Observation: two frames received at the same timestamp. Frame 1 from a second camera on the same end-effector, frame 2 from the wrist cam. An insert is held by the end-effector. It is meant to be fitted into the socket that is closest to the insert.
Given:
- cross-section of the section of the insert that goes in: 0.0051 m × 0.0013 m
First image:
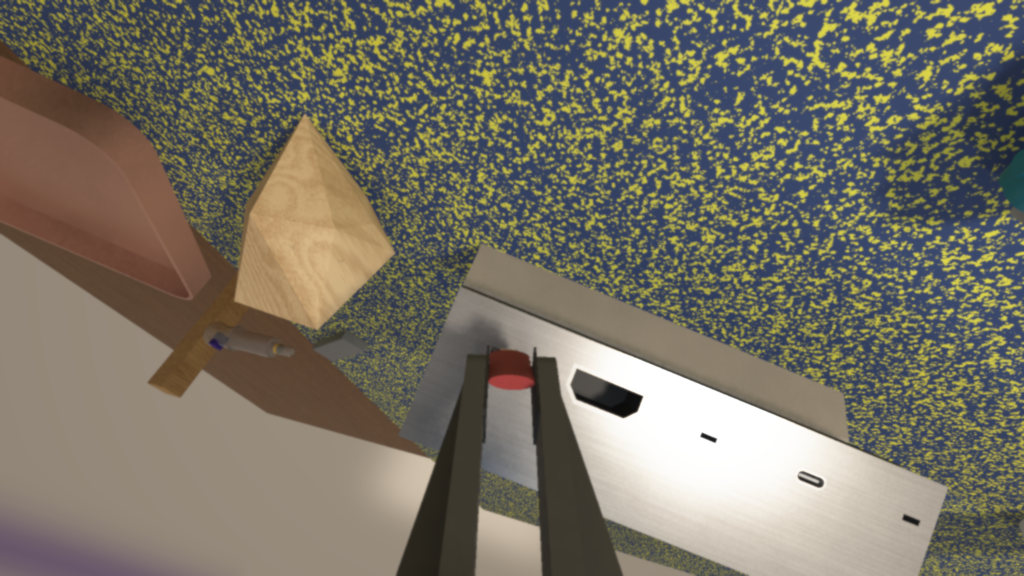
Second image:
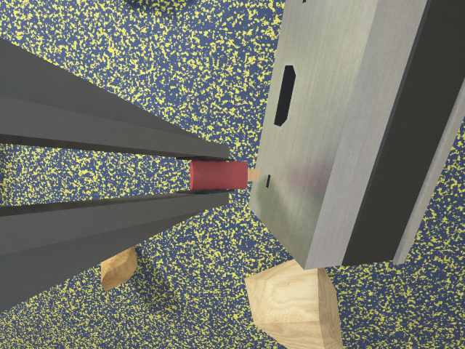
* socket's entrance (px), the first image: (500, 352)
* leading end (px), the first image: (508, 351)
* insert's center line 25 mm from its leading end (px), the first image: (511, 376)
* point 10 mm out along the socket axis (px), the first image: (501, 357)
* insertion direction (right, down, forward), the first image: [-0.05, 0.04, 1.00]
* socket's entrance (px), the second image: (268, 181)
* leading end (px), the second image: (258, 175)
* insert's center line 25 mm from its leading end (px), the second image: (202, 175)
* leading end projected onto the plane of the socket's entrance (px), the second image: (267, 175)
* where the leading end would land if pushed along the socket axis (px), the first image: (508, 349)

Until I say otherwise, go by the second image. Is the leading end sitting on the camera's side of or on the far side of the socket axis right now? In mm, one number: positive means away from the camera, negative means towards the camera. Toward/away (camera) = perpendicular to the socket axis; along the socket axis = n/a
1

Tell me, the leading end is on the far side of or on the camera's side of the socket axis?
far side

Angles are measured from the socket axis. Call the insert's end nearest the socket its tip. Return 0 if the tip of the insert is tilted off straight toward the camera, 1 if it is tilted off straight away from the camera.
1

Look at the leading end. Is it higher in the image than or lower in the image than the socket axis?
higher

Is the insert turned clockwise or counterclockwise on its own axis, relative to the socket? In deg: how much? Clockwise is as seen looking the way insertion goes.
counterclockwise, 19°

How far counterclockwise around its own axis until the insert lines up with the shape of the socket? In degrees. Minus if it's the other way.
-19

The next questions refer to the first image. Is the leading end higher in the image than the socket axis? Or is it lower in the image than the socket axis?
higher

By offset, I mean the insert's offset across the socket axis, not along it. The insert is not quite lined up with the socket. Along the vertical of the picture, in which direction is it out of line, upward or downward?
Upward
